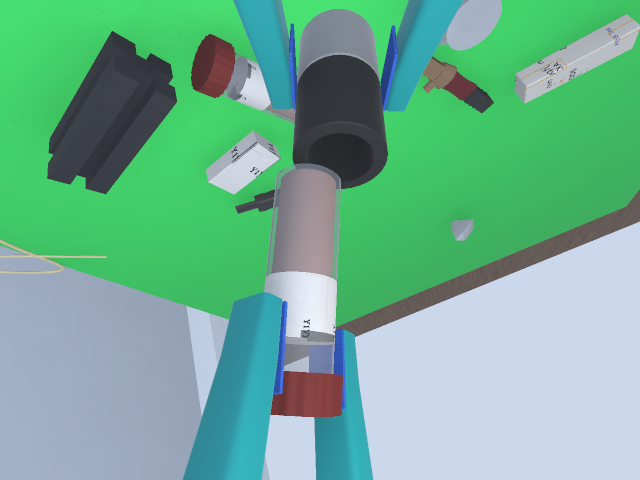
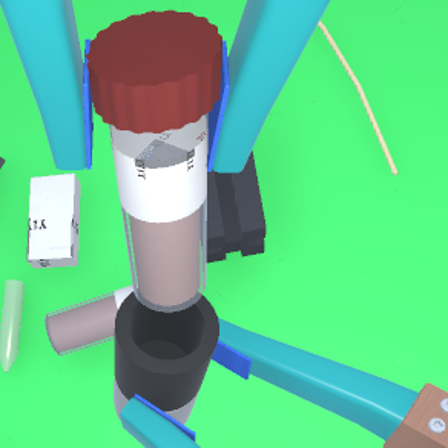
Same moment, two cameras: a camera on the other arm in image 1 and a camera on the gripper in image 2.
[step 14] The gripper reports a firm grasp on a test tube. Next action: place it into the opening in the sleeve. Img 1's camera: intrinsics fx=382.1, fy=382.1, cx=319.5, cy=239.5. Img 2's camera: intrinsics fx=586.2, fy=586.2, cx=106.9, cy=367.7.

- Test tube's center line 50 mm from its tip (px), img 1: (298, 322)
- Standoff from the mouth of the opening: 3 mm
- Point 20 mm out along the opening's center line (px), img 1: (341, 206)
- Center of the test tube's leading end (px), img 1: (308, 178)
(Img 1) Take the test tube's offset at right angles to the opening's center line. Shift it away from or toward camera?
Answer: Toward
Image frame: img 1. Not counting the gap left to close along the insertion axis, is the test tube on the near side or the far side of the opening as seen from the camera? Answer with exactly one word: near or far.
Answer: far
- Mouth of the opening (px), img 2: (167, 325)
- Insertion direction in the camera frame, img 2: [0.00, 0.41, 0.91]
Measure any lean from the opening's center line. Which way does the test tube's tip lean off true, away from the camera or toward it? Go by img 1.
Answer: Toward
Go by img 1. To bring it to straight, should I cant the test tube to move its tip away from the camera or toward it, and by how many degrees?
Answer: Tip away from the camera, 11°
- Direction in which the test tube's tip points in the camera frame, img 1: [0.06, -0.94, 0.35]
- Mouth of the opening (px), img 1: (339, 159)
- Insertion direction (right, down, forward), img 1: [0.01, -0.85, 0.53]
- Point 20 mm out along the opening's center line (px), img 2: (173, 291)
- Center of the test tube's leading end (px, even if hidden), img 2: (169, 285)
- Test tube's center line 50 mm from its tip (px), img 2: (159, 148)
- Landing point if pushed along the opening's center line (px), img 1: (309, 173)
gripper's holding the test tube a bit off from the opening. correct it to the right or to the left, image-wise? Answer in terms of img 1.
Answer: to the right
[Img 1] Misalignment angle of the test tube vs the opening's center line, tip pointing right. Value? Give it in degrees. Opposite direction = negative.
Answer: 3
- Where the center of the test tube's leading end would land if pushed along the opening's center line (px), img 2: (168, 289)
